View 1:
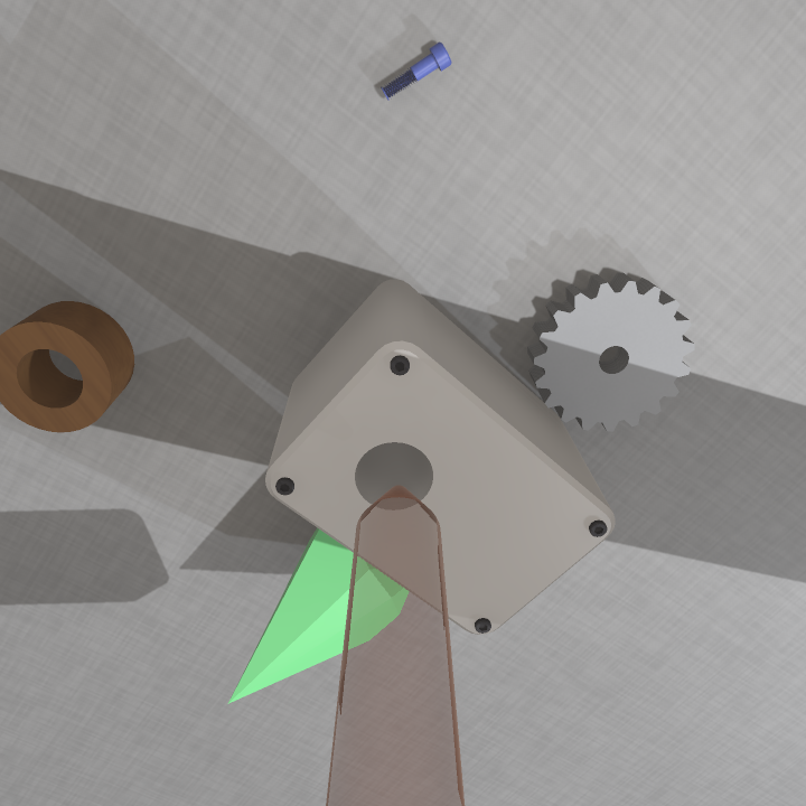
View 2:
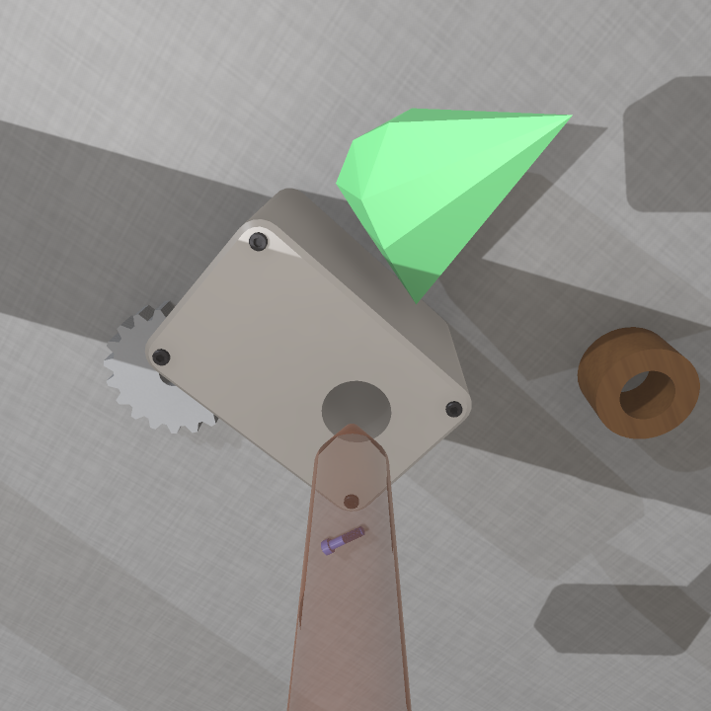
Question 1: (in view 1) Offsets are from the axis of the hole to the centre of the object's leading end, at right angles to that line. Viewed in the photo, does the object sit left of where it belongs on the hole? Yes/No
No

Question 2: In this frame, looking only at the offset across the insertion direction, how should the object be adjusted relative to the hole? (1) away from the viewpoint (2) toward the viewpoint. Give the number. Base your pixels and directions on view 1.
1

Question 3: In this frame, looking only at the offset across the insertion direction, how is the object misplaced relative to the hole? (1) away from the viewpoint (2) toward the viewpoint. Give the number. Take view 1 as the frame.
2

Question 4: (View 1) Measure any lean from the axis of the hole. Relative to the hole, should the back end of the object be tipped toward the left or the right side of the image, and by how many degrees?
Toward the right side, 2 degrees

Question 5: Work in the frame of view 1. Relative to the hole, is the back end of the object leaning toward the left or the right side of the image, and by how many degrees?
Toward the left side, 2 degrees
